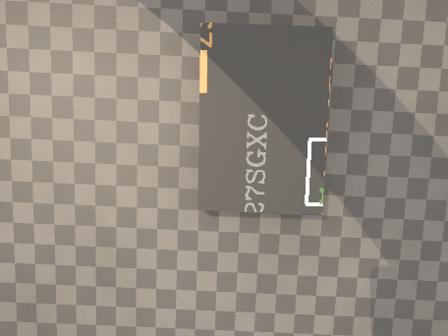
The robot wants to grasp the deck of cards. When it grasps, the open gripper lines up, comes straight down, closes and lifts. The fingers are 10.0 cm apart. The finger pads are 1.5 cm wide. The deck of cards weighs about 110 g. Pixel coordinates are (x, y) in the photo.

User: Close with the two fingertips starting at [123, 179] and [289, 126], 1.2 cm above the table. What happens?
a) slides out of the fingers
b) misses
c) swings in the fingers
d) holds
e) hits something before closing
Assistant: e
